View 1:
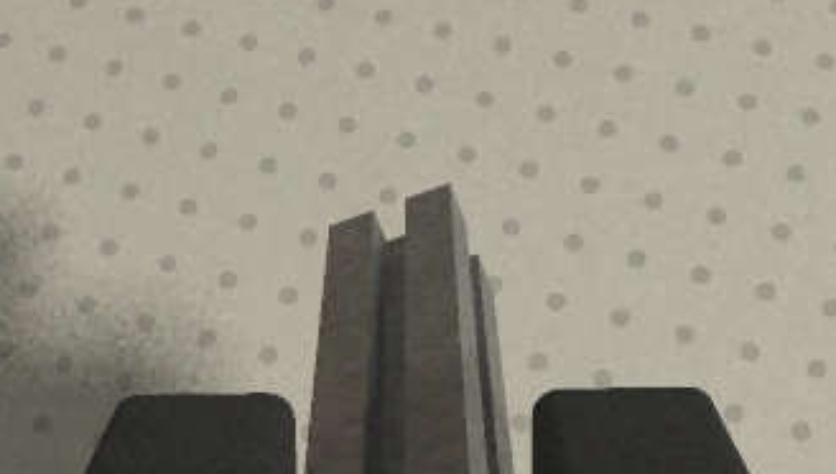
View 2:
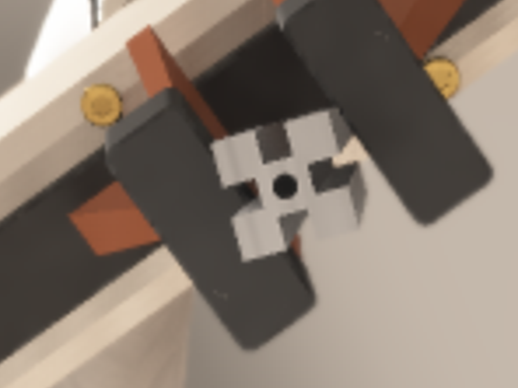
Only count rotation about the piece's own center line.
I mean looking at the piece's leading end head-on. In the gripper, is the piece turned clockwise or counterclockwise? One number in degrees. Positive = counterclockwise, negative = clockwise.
-20

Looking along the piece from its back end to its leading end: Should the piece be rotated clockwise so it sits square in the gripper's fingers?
yes

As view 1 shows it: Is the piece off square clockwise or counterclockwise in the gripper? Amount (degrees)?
counterclockwise, 20°

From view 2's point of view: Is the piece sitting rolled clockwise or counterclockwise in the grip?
clockwise
